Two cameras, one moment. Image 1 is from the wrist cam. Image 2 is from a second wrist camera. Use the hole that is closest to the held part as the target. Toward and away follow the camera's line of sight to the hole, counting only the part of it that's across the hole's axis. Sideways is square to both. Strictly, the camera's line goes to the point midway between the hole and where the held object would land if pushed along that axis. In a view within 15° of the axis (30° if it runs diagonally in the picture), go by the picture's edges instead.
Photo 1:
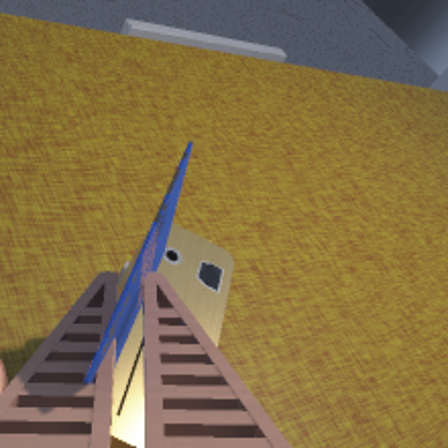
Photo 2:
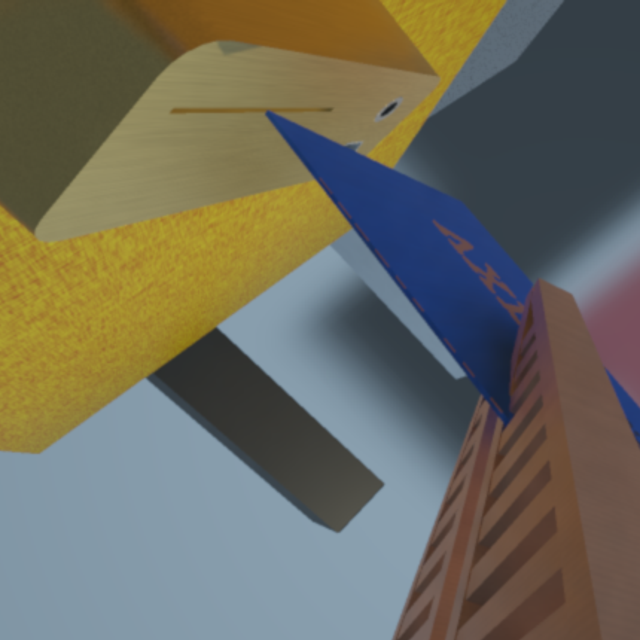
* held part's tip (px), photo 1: [135, 317]
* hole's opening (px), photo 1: [137, 358]
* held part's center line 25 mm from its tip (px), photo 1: [136, 306]
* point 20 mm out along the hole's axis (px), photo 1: [156, 333]
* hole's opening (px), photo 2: [269, 110]
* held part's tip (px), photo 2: [383, 166]
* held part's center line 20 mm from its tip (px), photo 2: [437, 231]
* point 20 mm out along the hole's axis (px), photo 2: [344, 193]
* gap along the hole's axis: 21 mm
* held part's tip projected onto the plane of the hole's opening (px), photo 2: [305, 75]
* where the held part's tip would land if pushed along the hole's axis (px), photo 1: [116, 345]
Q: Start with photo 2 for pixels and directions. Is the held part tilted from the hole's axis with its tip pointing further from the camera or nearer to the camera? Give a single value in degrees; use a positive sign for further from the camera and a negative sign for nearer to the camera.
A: 33
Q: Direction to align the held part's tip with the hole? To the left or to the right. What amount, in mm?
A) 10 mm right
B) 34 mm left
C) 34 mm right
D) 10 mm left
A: D
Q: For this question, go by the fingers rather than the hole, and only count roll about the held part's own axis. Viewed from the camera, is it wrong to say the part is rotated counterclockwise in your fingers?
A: Yes
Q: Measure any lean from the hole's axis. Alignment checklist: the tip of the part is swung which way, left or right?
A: right
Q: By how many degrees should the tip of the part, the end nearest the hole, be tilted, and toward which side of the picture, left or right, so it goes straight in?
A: 2° to the left
